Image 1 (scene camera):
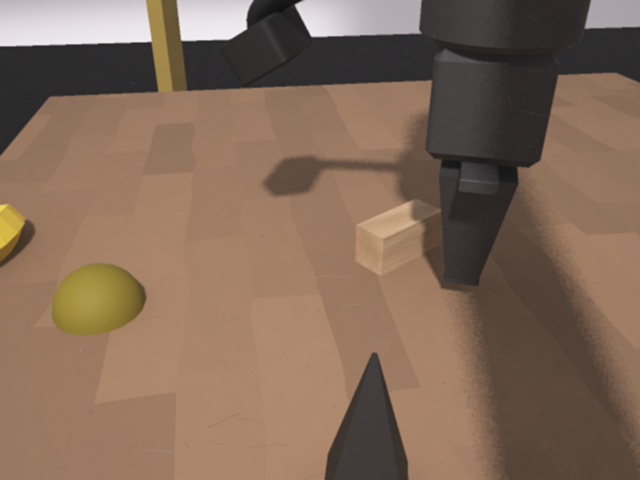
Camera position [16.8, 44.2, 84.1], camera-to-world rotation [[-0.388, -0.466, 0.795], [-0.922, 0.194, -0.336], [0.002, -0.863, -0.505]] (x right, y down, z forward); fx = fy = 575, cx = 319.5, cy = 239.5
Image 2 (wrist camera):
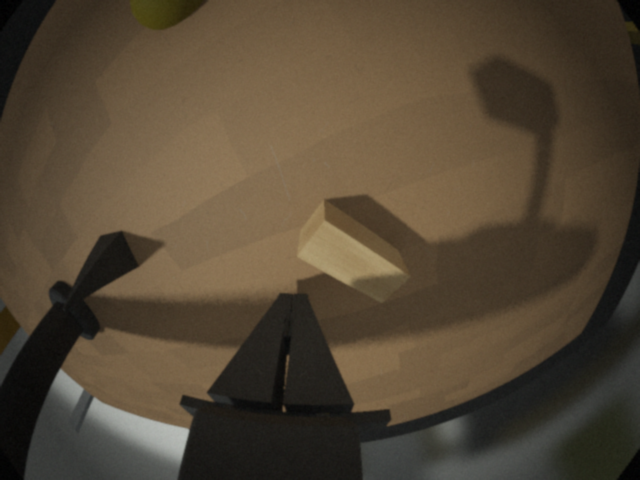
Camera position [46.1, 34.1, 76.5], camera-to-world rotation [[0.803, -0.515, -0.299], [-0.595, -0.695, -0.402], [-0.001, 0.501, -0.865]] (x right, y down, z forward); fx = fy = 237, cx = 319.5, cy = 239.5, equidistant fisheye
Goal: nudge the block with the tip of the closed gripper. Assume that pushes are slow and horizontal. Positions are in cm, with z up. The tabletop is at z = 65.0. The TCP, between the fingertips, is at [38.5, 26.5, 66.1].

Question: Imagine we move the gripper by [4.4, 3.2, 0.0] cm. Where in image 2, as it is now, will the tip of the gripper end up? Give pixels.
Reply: [321, 229]

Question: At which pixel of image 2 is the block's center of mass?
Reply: [354, 252]

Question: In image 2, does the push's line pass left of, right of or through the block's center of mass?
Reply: Left of it

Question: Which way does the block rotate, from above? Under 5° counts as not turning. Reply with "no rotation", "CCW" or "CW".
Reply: CW
